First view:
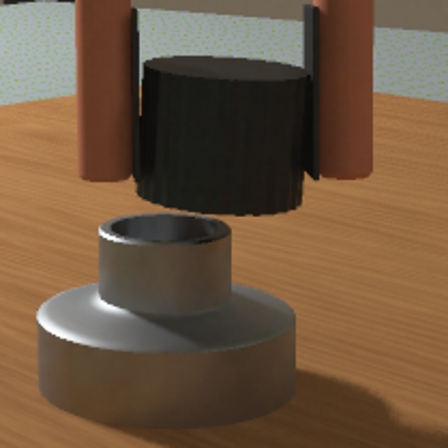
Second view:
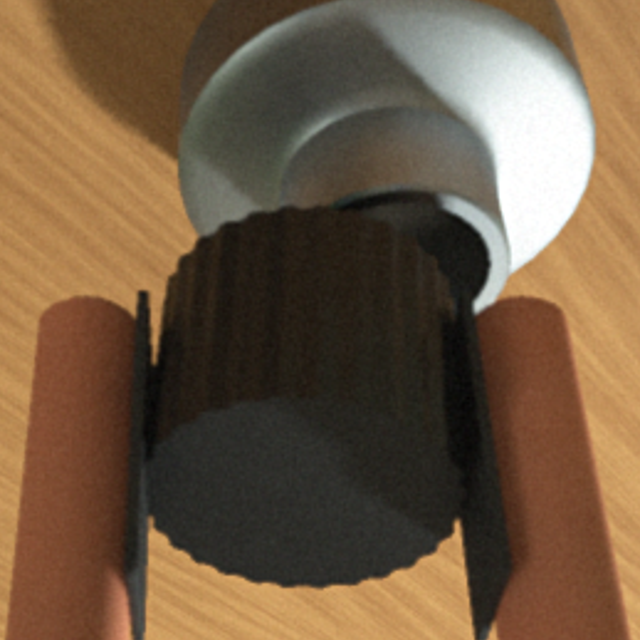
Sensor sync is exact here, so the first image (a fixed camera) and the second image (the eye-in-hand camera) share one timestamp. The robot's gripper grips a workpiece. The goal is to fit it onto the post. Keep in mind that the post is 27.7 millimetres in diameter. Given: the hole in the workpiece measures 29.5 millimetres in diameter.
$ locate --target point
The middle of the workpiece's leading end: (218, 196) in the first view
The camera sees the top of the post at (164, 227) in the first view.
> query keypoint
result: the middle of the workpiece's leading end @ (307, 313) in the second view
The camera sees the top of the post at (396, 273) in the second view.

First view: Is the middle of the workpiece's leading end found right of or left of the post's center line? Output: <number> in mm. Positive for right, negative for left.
11.1
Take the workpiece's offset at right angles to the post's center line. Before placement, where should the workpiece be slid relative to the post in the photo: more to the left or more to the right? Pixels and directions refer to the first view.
It should be slid more to the left.
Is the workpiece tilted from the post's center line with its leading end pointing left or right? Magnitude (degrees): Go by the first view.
left, 4°
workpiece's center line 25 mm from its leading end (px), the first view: (226, 78)
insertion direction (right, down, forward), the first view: [0.03, 0.99, 0.17]
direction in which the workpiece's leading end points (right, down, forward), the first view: [-0.04, 0.98, 0.17]
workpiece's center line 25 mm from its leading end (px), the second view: (301, 484)
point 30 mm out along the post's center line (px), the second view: (421, 472)
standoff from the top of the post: 6.3 mm
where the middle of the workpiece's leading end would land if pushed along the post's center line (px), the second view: (304, 276)
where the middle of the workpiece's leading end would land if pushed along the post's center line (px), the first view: (218, 226)
